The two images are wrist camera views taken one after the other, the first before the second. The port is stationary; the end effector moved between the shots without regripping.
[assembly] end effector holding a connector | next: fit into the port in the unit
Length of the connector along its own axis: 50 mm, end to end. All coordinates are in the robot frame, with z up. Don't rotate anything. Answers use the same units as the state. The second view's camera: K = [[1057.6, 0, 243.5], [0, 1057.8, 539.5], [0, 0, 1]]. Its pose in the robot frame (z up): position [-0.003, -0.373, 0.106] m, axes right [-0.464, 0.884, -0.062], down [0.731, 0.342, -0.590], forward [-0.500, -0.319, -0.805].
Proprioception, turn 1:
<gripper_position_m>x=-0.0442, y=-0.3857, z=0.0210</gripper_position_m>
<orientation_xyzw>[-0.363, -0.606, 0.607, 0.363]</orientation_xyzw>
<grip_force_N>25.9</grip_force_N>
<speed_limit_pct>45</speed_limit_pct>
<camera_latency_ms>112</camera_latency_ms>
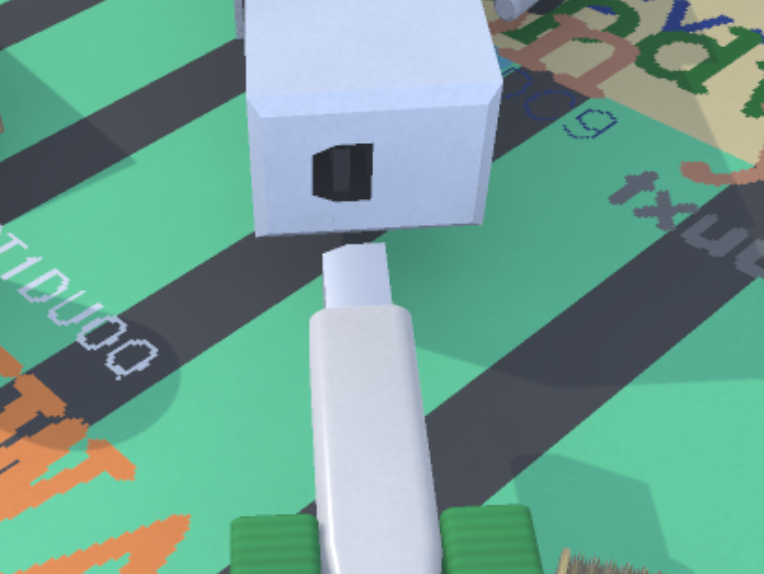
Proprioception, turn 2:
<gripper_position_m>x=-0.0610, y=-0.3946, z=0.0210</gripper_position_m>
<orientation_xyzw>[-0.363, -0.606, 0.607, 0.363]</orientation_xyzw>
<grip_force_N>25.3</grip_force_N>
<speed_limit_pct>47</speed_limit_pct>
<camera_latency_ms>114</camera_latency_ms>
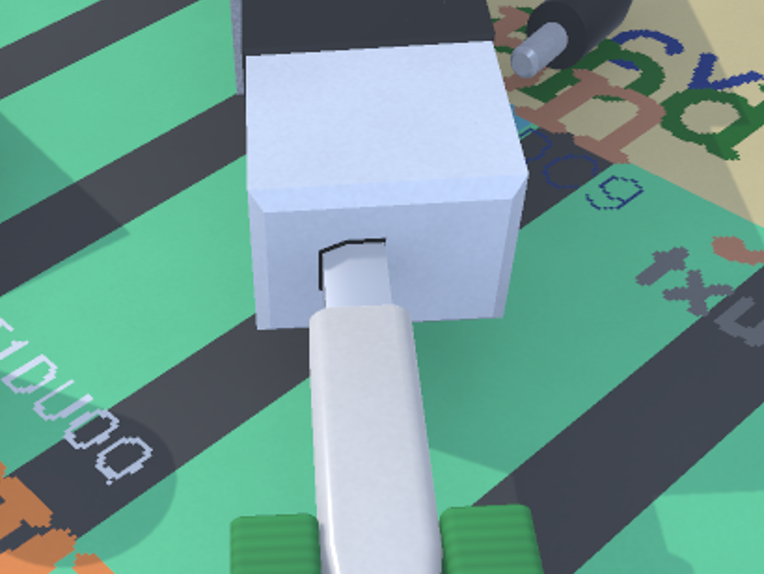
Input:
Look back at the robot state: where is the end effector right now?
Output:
x=-0.0610, y=-0.3946, z=0.0210
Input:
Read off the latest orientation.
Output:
[-0.363, -0.606, 0.607, 0.363]
